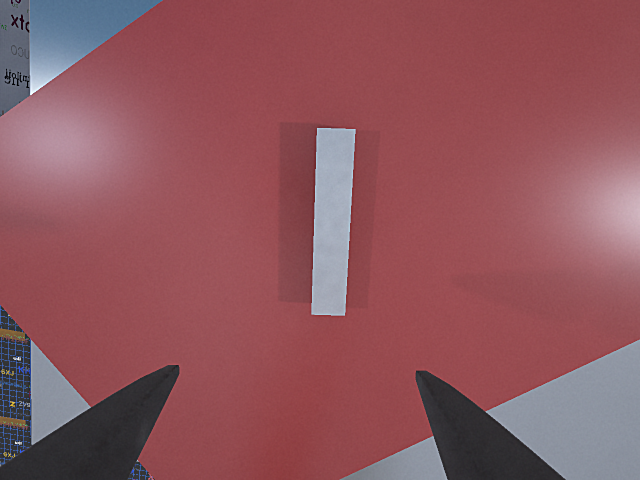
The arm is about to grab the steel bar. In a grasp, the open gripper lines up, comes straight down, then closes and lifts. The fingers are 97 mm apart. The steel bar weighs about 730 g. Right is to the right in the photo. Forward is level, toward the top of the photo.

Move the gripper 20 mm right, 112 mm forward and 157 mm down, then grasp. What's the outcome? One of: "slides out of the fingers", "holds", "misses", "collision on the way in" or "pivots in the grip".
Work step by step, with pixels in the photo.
Open fingertips: (270, 116) and (397, 119)
Their height above the table: 9 mm
Way in: clear.
Between the pads: nothing. They close 6 mm to the side of it.
Answer: misses
